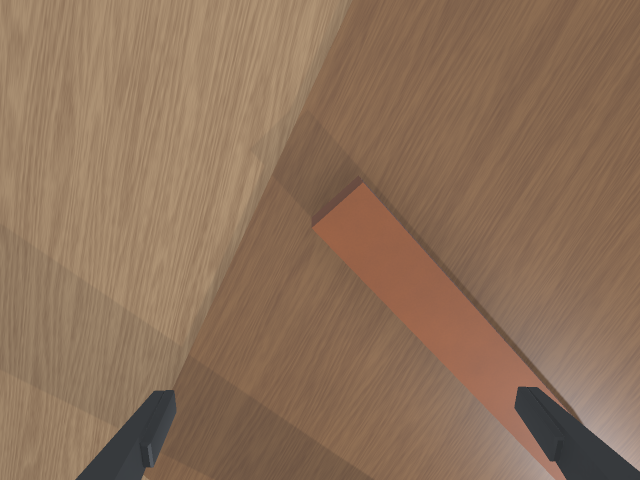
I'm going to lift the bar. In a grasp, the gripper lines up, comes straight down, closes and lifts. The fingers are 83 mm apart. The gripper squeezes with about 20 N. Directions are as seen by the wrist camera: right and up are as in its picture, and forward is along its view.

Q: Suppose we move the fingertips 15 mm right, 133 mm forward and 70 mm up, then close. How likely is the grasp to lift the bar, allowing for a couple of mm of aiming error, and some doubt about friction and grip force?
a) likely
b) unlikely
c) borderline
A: b

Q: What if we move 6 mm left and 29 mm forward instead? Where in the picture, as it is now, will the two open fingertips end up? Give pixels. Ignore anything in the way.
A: (189, 365) and (455, 362)

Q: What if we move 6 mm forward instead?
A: (184, 390) and (504, 387)

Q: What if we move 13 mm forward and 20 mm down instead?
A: (191, 454) and (494, 450)

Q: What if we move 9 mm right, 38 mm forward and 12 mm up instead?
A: (242, 319) and (492, 318)

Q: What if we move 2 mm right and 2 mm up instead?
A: (186, 390) and (525, 387)

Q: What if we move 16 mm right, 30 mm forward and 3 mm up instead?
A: (260, 355) and (523, 353)

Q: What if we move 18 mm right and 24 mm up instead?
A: (250, 300) and (587, 299)
